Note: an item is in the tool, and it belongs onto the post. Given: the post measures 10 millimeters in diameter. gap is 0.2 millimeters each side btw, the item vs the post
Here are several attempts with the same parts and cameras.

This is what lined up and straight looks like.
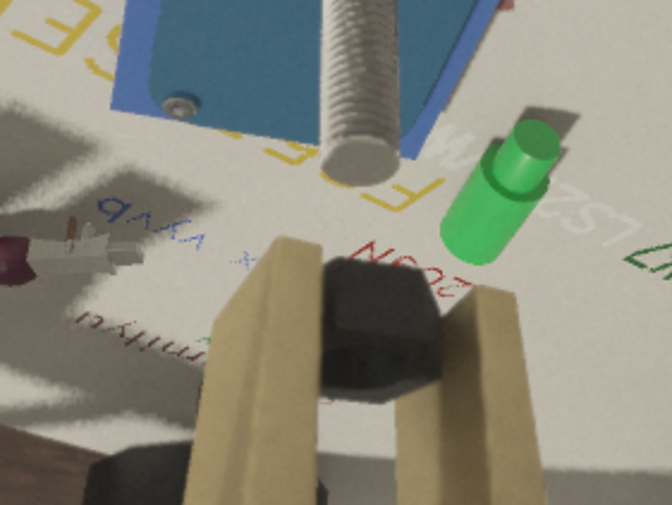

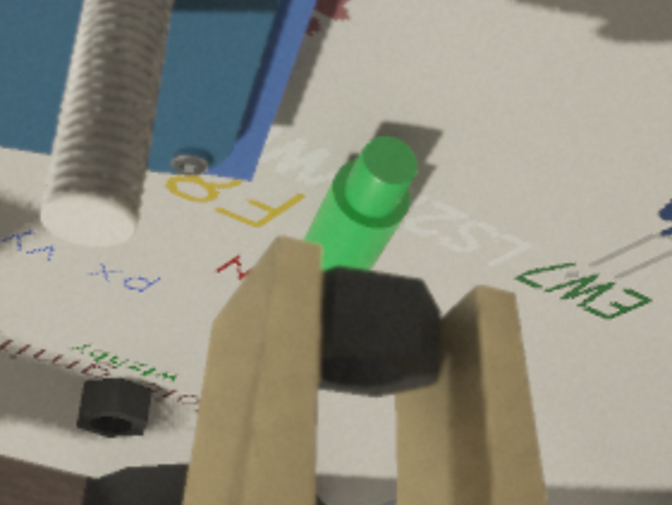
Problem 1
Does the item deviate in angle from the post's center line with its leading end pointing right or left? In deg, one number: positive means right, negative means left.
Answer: 2

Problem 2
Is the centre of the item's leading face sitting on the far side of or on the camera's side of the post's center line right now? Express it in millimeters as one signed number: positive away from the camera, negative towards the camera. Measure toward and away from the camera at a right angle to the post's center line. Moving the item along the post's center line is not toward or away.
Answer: 8.4

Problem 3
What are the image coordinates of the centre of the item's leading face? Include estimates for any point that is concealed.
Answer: (361, 296)

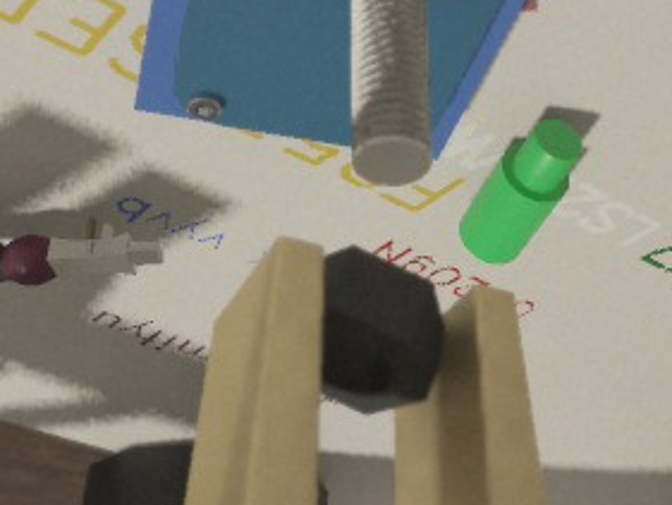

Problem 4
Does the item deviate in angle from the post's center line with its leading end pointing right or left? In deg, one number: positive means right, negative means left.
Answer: 19

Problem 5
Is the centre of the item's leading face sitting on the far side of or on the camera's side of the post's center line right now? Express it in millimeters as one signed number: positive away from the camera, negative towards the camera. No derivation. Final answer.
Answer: 0.1

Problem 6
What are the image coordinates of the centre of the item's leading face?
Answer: (372, 301)
